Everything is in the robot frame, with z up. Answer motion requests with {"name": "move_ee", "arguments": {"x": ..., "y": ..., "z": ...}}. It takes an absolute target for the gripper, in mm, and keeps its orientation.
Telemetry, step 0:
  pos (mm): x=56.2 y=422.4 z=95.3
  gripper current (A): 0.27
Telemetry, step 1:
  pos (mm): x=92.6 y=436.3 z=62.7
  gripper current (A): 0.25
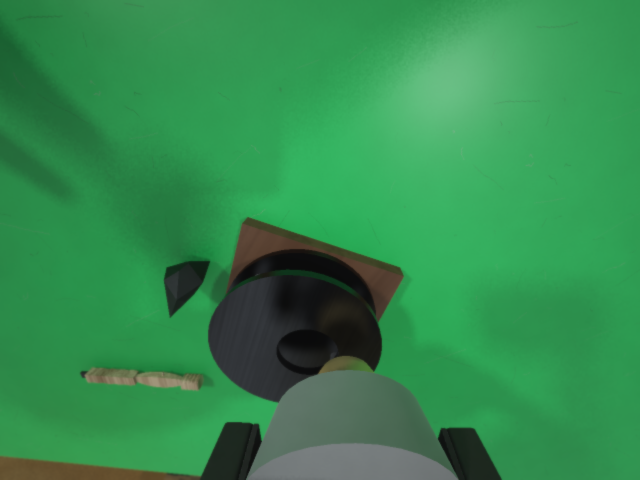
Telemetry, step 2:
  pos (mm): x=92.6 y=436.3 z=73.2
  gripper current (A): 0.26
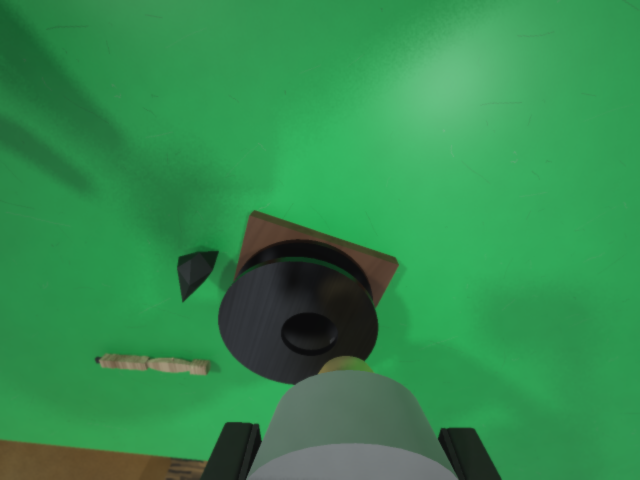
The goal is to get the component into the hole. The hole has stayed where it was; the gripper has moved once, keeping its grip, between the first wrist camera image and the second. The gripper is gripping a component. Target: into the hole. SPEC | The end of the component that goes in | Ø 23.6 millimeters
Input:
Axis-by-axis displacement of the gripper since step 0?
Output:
x=36.4 y=13.9 z=-22.1
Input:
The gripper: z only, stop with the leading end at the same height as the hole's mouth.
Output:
{"name": "move_ee", "arguments": {"x": 92.6, "y": 436.3, "z": 52.7}}
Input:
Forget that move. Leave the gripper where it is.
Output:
{"name": "move_ee", "arguments": {"x": 92.6, "y": 436.3, "z": 73.2}}
